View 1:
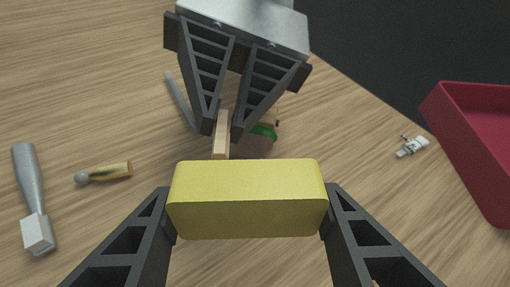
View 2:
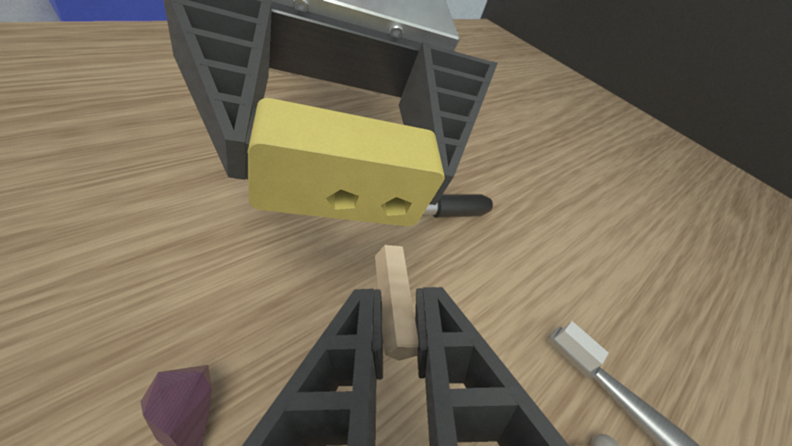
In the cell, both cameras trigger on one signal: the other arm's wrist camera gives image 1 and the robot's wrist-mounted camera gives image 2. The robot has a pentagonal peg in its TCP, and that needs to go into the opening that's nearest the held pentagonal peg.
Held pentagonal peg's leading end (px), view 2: x=390, y=252
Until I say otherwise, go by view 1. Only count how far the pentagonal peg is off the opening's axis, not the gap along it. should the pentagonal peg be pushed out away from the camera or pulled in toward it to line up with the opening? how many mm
pushed out away from the camera, 0.7 mm
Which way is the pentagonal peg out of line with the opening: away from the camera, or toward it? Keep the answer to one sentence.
It is out of line toward the camera.
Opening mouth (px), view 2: x=396, y=207
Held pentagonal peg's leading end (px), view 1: x=219, y=158
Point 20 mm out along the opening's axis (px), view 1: x=213, y=151
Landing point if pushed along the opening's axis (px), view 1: x=216, y=188
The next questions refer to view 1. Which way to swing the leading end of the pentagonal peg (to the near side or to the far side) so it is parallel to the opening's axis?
Near side
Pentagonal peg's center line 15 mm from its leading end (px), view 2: x=397, y=303
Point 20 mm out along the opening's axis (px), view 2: x=403, y=269
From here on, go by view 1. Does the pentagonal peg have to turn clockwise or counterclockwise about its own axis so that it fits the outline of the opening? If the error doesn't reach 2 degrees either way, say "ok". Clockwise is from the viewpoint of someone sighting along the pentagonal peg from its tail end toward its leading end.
Clockwise
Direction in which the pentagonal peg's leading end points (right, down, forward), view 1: [0.01, 0.80, -0.61]
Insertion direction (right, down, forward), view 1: [0.04, 0.70, -0.72]
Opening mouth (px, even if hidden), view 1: x=208, y=188
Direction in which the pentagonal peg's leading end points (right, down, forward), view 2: [-0.11, -0.72, 0.68]
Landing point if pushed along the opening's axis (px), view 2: x=385, y=205
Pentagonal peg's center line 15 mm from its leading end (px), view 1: x=222, y=131
